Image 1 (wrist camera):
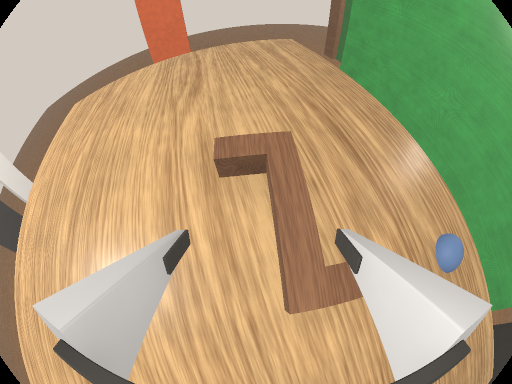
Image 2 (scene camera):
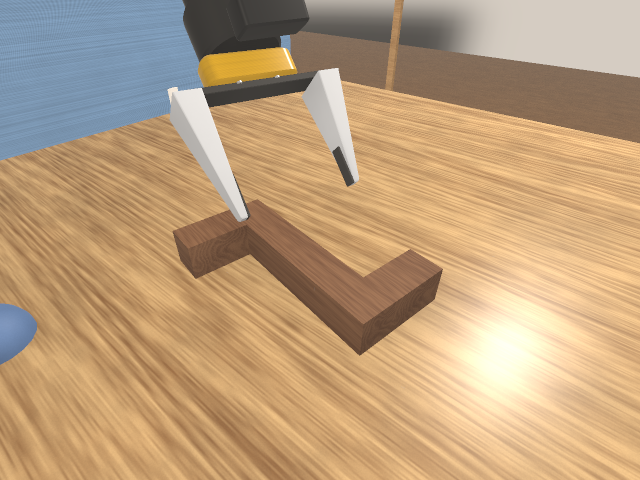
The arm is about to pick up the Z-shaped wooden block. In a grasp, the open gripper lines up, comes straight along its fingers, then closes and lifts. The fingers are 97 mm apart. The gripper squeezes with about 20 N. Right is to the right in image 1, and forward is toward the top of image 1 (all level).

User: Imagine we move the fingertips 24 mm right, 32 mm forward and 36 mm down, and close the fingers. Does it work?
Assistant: Yes
